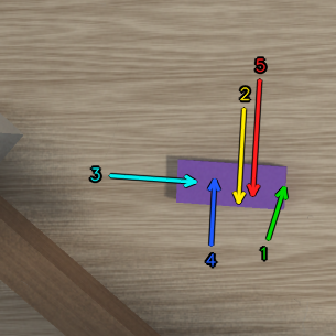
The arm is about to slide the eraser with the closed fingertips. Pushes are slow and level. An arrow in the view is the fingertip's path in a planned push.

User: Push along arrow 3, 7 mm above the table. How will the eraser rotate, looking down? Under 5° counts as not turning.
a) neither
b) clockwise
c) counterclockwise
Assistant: a
